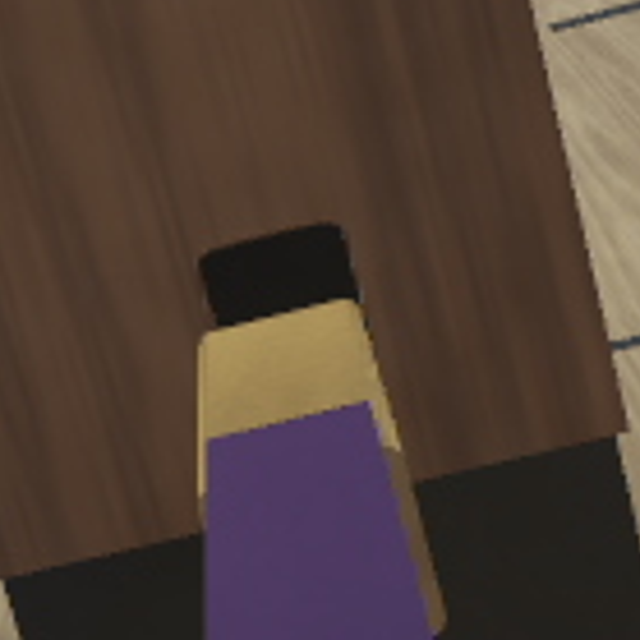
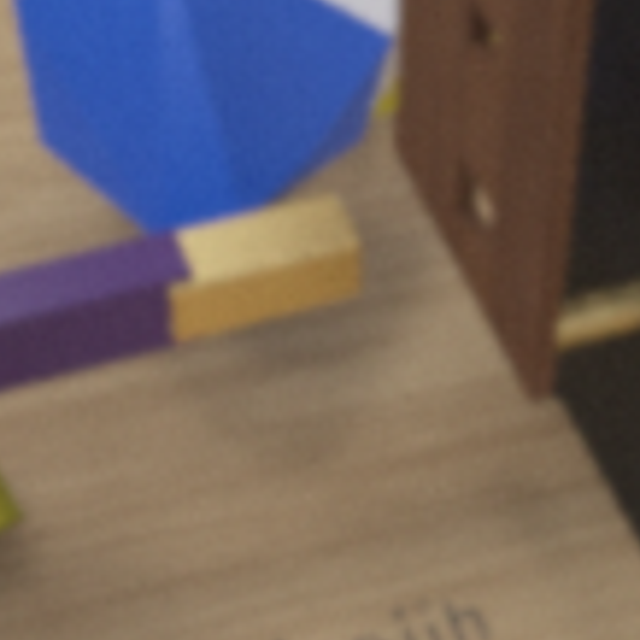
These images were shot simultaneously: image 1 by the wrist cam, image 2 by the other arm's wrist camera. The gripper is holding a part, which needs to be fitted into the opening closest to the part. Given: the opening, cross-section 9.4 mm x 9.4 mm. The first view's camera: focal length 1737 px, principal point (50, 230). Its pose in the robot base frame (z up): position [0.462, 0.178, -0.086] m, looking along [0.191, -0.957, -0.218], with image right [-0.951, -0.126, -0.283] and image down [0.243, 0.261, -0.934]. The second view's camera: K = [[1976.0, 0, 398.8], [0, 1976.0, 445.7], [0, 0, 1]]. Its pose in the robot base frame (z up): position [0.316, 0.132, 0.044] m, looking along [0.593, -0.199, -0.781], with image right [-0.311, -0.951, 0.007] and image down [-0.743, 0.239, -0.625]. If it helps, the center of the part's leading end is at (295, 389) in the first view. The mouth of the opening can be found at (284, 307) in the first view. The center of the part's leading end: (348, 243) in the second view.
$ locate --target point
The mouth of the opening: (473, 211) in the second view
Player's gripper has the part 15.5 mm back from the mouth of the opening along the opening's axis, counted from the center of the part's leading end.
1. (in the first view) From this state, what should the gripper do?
It's lined up and straight, so push it straight in.
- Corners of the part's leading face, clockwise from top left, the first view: (200, 336), (352, 298), (390, 441), (240, 477)
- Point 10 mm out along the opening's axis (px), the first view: (292, 358)
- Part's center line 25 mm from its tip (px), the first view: (326, 593)
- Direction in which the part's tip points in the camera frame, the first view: [0.09, -0.25, 0.97]
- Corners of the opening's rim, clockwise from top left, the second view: (460, 155), (490, 209), (487, 267), (457, 213)
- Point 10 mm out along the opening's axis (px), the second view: (393, 232)
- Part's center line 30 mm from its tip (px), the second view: (94, 309)
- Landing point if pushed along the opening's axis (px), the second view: (473, 210)
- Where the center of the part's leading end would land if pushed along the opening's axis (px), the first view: (283, 306)
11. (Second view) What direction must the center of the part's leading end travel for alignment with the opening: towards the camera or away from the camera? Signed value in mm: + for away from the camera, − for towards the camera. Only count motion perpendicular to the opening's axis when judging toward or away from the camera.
0.0
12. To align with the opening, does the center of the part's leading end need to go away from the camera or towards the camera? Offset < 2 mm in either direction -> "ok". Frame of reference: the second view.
ok
